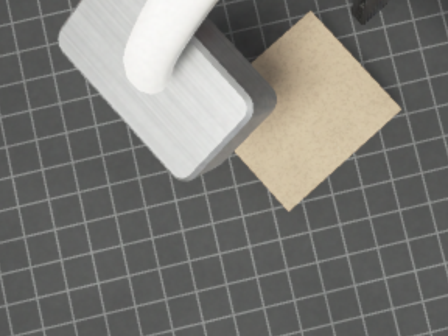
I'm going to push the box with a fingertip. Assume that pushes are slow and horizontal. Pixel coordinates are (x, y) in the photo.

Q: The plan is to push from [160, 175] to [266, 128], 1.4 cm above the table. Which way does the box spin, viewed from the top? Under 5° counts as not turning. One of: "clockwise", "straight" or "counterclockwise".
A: straight
